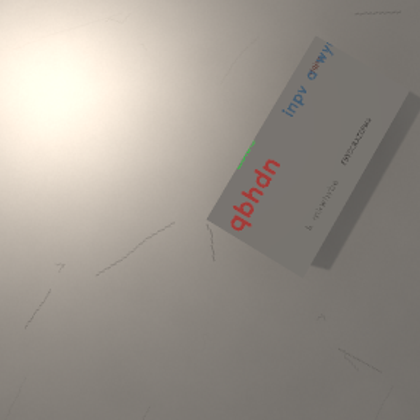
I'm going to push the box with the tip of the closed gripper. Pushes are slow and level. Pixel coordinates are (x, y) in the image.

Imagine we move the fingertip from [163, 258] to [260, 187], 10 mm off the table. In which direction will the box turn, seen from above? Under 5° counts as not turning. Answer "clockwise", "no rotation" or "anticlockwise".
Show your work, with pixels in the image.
In the image, it goes mostly right.
The center of mass is at [308, 153].
The push's line passes through the center of mass.
Pushing right, through the center of mass, slides it with almost no turn.
Answer: no rotation
